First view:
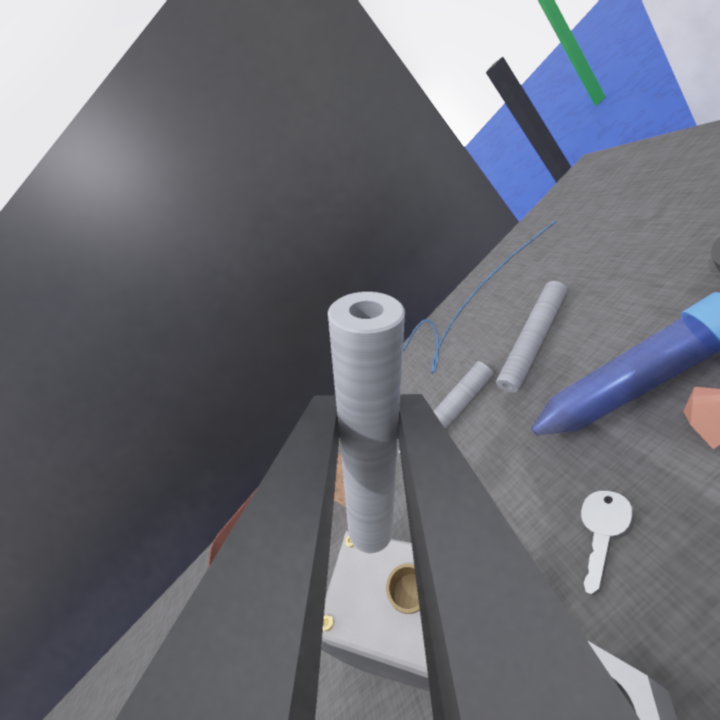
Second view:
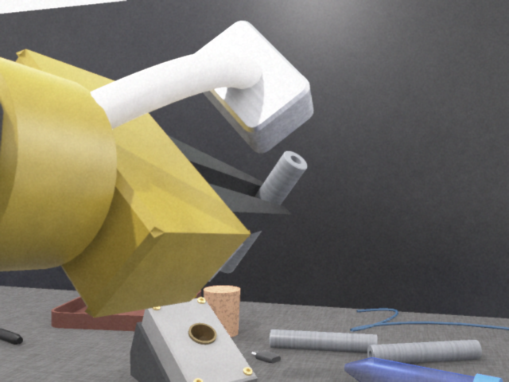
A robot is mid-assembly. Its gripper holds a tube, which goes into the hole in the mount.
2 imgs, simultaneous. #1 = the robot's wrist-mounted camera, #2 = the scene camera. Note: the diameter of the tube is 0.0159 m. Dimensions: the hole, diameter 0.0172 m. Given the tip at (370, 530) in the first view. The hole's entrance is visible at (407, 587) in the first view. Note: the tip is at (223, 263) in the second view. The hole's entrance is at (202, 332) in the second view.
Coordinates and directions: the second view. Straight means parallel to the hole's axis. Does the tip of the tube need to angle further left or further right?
Further right
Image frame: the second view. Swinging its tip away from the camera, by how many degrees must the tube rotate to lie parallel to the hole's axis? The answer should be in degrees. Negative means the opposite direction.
-7.2
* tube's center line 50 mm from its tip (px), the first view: (368, 441)
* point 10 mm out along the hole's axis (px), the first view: (402, 579)
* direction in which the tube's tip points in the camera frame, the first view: [0.03, 0.78, 0.63]
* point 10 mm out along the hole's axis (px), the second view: (205, 321)
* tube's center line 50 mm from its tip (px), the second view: (260, 211)
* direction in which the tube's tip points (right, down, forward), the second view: [-0.48, 0.72, 0.51]
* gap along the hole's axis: 0.0588 m
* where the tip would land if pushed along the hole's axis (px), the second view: (203, 331)
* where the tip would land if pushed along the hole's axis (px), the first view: (406, 584)
